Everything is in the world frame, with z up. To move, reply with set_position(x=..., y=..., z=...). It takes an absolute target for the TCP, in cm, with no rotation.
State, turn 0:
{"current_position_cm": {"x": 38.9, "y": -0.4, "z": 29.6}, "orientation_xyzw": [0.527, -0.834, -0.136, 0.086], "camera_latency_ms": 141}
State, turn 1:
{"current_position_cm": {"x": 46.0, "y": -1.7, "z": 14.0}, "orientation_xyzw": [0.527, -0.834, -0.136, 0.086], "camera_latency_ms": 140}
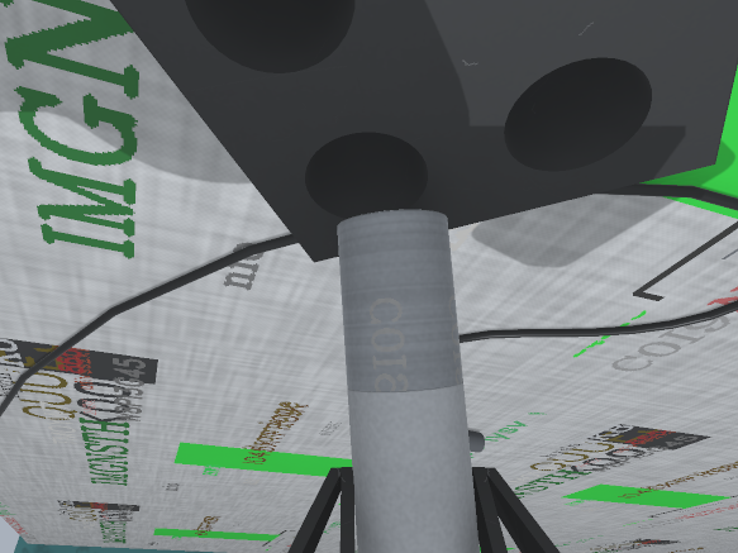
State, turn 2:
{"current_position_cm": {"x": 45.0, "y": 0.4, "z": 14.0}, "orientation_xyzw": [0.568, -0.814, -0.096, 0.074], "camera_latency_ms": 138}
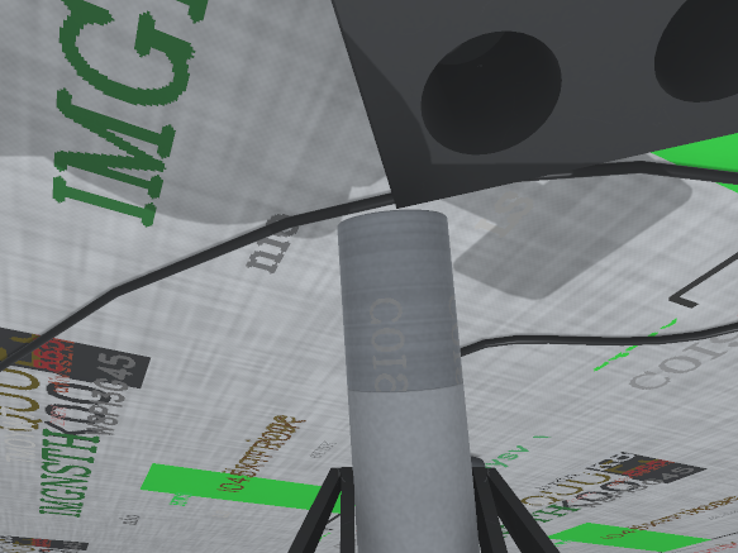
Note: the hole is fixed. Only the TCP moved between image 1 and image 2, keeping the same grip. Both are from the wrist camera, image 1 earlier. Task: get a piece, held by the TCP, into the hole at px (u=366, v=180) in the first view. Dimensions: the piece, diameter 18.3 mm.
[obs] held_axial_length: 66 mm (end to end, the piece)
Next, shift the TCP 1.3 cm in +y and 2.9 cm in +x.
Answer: set_position(x=47.9, y=1.7, z=14.0)
